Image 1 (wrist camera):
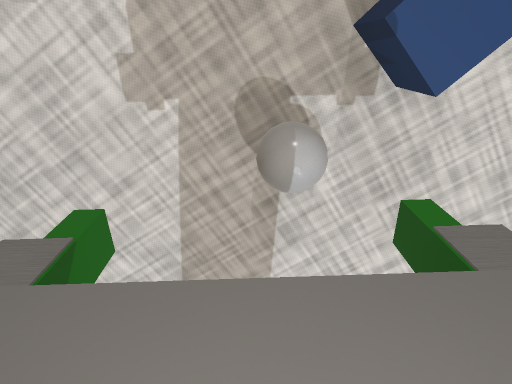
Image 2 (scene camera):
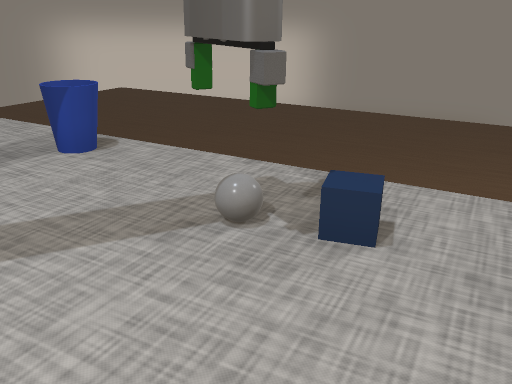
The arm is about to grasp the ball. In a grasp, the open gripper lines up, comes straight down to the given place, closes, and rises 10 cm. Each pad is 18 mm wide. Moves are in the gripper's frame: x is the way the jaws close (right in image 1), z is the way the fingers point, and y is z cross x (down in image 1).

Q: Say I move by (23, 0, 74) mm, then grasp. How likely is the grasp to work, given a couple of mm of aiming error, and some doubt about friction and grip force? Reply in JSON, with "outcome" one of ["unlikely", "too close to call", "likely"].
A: {"outcome": "unlikely"}

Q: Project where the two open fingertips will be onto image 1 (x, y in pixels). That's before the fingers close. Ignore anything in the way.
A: (201, 161) and (380, 156)
